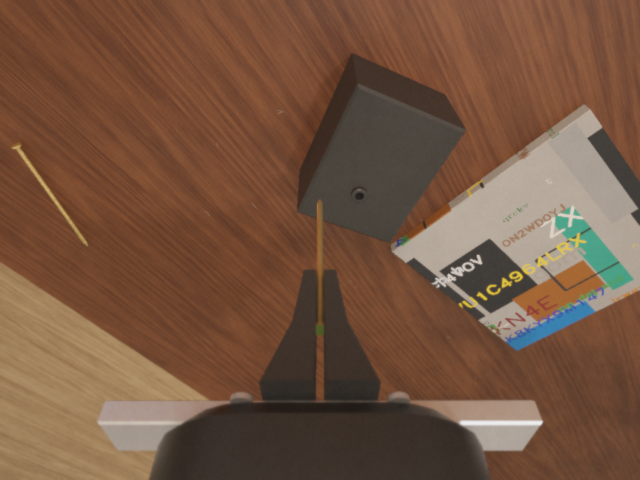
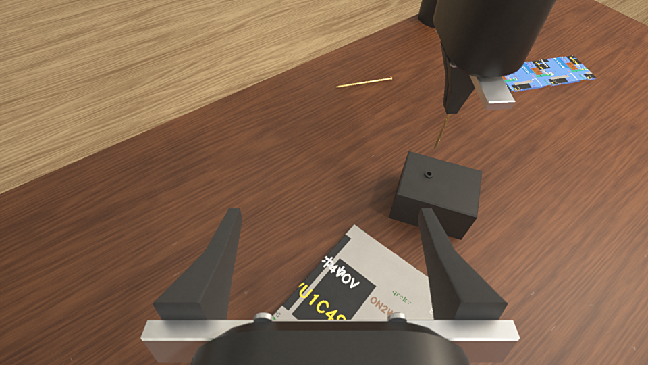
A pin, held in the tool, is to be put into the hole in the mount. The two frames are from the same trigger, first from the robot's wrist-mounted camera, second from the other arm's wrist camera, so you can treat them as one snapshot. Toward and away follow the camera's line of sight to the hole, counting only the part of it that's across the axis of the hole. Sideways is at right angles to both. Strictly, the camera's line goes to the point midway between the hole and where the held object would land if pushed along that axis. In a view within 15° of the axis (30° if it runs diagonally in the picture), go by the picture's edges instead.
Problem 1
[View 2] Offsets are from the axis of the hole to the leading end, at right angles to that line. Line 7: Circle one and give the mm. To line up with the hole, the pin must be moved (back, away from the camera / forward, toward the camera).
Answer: Forward, toward the camera, 17.8 mm
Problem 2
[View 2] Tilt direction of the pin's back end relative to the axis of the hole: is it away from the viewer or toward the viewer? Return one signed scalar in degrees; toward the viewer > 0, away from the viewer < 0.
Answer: 0.0
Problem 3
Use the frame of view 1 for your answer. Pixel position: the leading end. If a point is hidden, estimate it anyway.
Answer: [319, 199]
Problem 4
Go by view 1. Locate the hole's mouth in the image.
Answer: [359, 196]
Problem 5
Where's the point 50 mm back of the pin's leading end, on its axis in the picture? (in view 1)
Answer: [319, 286]
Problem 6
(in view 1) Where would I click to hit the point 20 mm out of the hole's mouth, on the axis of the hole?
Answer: [362, 223]
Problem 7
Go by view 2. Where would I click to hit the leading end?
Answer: [434, 149]
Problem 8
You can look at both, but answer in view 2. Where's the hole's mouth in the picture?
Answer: [429, 173]
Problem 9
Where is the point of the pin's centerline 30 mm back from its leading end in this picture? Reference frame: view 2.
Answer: [444, 123]
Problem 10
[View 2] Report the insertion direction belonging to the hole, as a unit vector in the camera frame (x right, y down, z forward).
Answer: [-0.05, 0.58, 0.81]
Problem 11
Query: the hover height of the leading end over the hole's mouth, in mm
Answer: 10.5 mm
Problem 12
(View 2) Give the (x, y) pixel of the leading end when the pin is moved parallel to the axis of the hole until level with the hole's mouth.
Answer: [430, 157]
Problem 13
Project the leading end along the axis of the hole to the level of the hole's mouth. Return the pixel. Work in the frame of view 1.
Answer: [319, 185]
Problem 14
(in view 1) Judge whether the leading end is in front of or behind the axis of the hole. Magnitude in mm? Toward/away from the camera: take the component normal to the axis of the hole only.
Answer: In front, 7.1 mm
